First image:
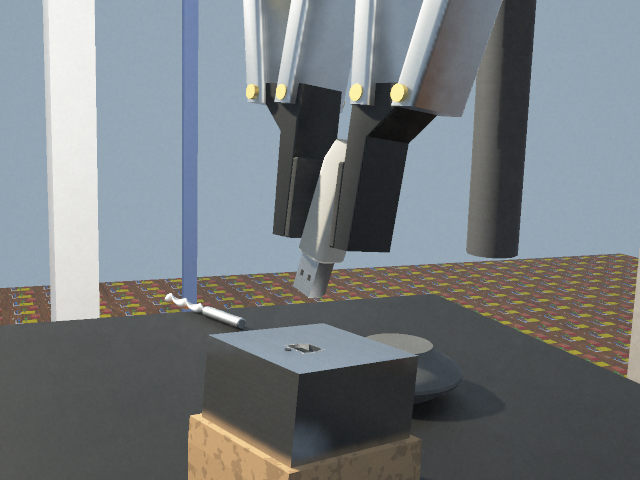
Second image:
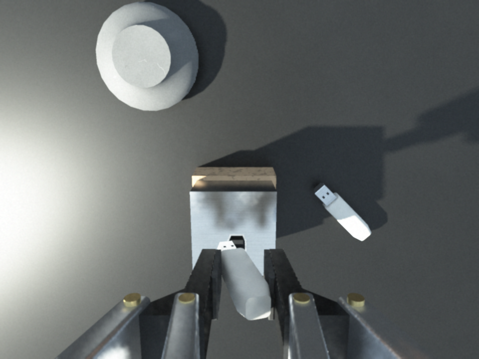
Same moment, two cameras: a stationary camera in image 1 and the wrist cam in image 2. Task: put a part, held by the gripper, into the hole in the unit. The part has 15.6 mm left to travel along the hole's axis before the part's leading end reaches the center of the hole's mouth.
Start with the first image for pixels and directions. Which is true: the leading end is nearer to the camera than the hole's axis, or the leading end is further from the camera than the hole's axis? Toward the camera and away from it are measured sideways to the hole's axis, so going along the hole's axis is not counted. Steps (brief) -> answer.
The first image: leading end at [309, 291], hole at [305, 348]
The second image: leading end at [225, 248], hole at [236, 242]
Let g be the gap along the axis, d the offset away from the first image's camera, and s the offset to the right in the first image
s ≈ -0.2 mm
In the first image it looks 16.8 mm out along the axis: 0.97 g + 0.25 d = 16.8
In the second image it looks -5.1 mm across the axis (right is positive): -0.77 d + 0.64 s = -5.1
Solving: g = 15.7 mm, d = 6.5 mm
So: Further
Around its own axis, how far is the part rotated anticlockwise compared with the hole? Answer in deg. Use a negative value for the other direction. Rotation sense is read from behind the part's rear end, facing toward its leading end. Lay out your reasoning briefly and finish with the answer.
Across its leading end, its midline runs from [300, 292] to [319, 291]
Matched to the hole, that would run from [300, 292] to [319, 291]
So it's rolled about 0°
So: 0
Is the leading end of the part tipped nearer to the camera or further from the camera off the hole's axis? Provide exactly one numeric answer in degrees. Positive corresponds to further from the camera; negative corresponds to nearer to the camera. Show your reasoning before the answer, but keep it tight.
If it were straight, the part would be seen about 80° from end-on
It's seen about 69° from end-on
Its rear end leans 80 - 69 = 11° nearer to the camera, so its leading end points further from the camera
So: 11
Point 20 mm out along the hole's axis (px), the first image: [311, 281]
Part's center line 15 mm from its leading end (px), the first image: [323, 246]
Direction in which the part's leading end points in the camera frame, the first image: [-0.27, 0.91, 0.30]
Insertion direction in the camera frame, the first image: [-0.09, 0.99, 0.11]
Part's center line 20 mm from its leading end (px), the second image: [237, 269]
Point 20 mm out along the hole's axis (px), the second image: [236, 261]
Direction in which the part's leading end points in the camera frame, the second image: [-0.27, -0.20, 0.94]
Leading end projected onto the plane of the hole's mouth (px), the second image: [227, 235]
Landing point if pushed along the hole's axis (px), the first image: [305, 342]
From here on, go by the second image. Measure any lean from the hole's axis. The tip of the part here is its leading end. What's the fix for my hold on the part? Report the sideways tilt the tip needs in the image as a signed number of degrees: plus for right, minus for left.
16°
